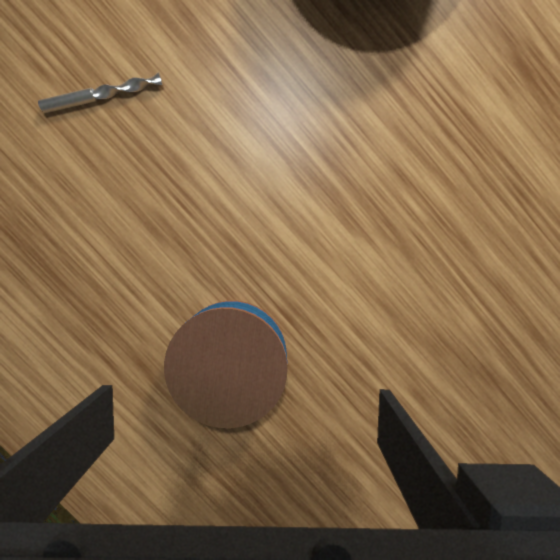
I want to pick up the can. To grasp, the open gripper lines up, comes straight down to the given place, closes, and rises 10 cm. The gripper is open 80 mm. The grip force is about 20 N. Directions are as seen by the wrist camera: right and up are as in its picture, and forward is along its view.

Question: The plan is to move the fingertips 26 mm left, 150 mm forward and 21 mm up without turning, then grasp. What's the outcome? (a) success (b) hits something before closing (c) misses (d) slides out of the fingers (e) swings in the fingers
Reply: d

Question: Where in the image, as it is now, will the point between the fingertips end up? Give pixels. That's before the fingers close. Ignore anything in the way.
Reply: (230, 306)

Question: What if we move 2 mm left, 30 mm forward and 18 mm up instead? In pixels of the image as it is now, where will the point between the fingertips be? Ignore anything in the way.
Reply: (248, 337)
